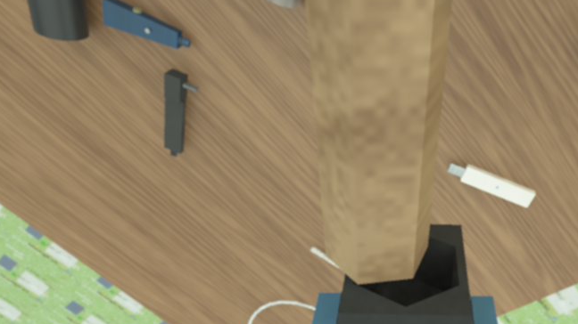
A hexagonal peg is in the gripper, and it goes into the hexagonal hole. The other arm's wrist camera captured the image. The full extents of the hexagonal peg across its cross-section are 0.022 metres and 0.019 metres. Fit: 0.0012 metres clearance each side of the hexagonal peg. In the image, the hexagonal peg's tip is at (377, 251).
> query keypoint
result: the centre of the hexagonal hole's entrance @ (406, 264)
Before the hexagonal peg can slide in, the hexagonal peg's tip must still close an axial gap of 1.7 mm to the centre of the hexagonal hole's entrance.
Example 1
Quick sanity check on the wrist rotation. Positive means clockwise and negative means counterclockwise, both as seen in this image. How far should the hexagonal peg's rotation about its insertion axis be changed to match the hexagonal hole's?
-17°
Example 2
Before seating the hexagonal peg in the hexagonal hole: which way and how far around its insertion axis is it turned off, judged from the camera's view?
clockwise 17°
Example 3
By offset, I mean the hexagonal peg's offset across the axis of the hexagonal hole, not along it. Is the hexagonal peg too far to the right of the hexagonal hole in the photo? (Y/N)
N
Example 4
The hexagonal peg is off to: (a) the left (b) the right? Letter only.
a
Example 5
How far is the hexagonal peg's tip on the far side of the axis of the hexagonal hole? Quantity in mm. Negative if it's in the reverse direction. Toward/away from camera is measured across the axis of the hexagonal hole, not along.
+2.3
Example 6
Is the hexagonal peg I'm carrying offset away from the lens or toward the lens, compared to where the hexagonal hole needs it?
It's offset away from the lens.
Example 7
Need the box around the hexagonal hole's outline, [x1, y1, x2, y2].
[353, 230, 458, 304]
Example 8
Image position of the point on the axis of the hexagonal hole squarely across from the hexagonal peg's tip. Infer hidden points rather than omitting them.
(406, 258)
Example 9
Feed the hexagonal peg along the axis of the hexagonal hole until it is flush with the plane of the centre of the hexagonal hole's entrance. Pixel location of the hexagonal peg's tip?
(378, 256)
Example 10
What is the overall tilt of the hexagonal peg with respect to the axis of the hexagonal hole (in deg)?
2°
